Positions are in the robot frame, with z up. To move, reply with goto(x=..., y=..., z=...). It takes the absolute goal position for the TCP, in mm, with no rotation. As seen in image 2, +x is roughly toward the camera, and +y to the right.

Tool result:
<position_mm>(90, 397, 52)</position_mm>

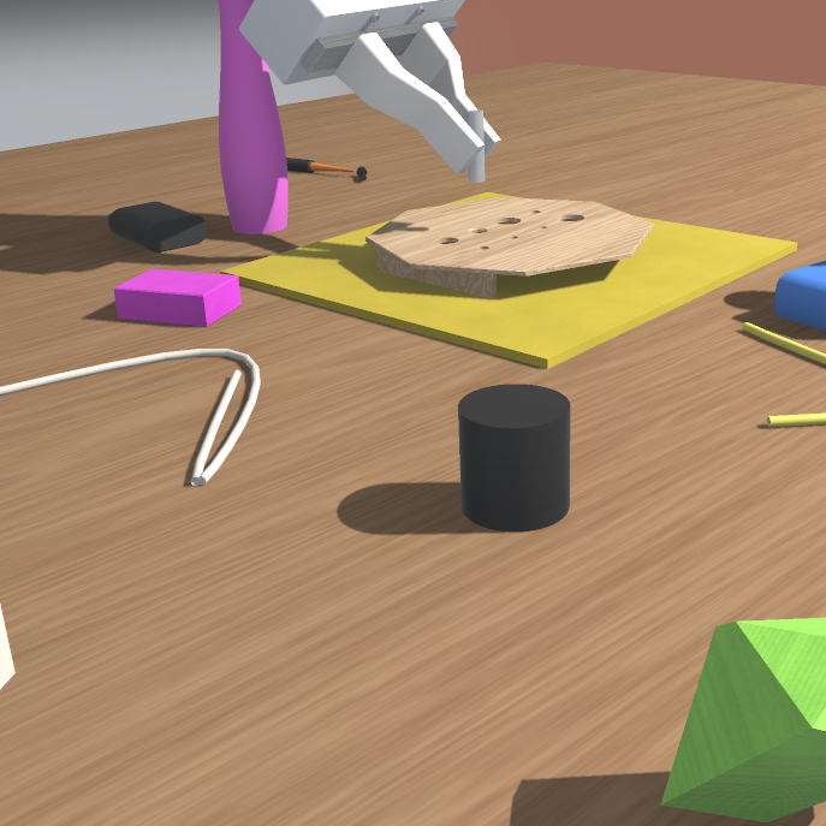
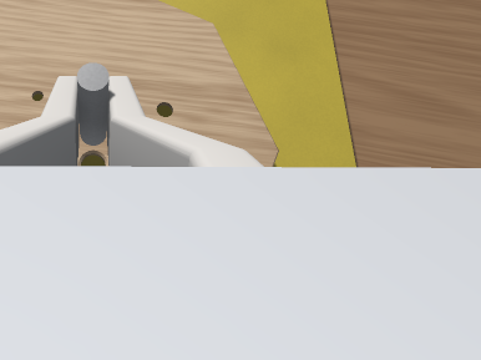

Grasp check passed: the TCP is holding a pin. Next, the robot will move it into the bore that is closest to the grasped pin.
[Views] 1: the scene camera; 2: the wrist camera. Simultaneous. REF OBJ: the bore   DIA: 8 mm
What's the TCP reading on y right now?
397 mm
